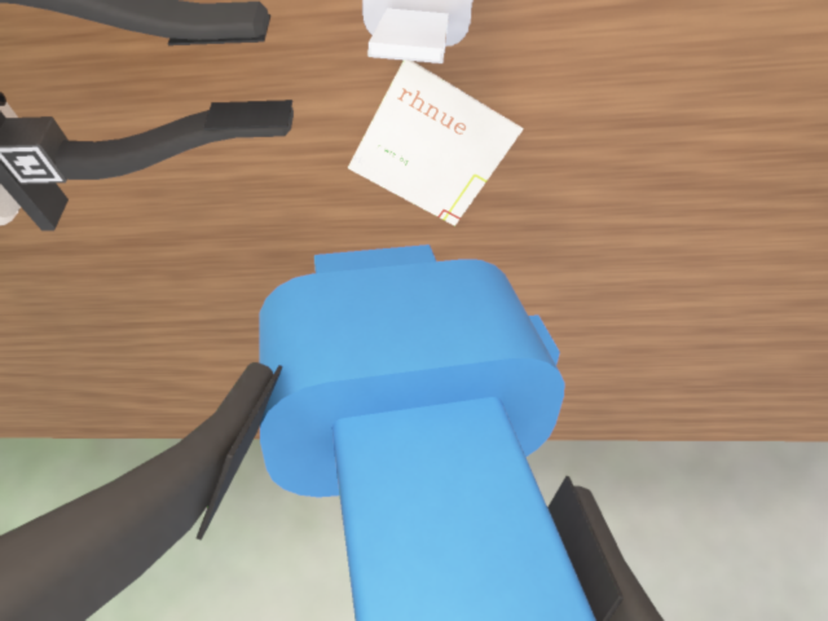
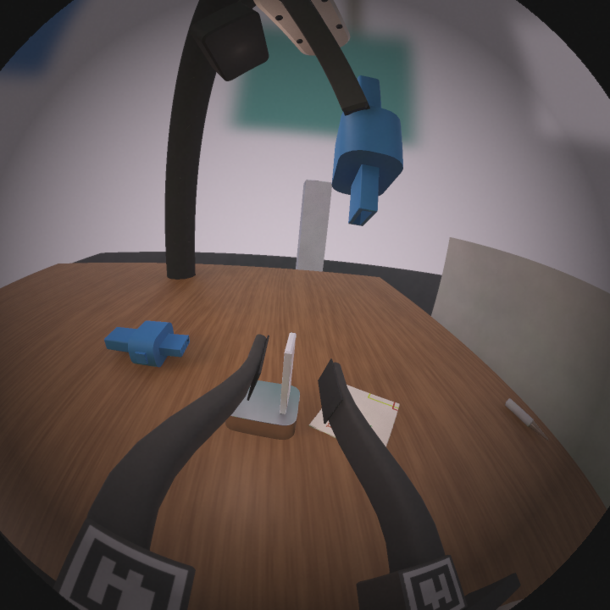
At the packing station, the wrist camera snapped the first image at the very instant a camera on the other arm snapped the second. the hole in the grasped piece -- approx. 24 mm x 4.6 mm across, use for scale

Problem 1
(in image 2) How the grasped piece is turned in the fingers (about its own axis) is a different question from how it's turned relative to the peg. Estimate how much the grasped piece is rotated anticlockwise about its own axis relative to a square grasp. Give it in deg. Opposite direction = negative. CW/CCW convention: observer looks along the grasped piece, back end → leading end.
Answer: 21

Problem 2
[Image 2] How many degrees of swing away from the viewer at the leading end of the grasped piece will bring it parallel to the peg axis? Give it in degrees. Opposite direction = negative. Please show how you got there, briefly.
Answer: If it were straight, the grasped piece would be seen about 91° from end-on
It's seen about 108° from end-on
Its back end leans 108 - 91 = 17° away from the viewer, so its leading end points toward the viewer
So: 17

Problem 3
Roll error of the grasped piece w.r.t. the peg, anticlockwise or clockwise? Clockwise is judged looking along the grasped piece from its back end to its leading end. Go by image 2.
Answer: anticlockwise

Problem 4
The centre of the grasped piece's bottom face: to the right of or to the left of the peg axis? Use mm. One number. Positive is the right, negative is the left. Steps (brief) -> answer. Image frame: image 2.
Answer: Leading end at [361, 218], peg at [290, 341]
Gap along the axis ≈ 73.7 mm
Pushed straight on, it lands at [339, 347]
Its miss has a component of 49.6 px to the right
Scale that way ≈ 1.69 px/mm
Offset = 49.6 / 1.69 = 29.3 mm
So: 29.3

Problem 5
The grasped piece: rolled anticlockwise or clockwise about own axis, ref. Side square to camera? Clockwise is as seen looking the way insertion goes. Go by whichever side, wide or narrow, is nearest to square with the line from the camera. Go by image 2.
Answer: anticlockwise
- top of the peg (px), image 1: [405, 53]
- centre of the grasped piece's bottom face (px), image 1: [373, 264]
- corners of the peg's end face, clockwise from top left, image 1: [369, 44], [442, 51], [441, 63], [368, 56]
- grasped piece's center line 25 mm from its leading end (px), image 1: [391, 331]
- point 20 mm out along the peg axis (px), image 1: [399, 73]
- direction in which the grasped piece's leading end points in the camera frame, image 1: [-0.21, -0.63, 0.75]
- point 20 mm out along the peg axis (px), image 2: [293, 310]
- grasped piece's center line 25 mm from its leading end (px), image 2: [363, 175]
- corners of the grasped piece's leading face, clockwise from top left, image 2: [359, 208], [377, 211], [363, 226], [347, 223]
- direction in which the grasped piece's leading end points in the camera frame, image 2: [-0.12, 0.99, 0.08]
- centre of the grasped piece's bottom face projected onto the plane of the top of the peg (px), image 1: [401, 144]
